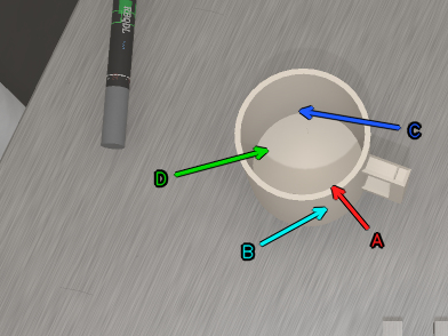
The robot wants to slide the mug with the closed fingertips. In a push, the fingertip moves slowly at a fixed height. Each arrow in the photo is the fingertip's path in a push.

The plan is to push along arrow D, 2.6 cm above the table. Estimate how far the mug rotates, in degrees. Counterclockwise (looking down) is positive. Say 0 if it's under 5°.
-15
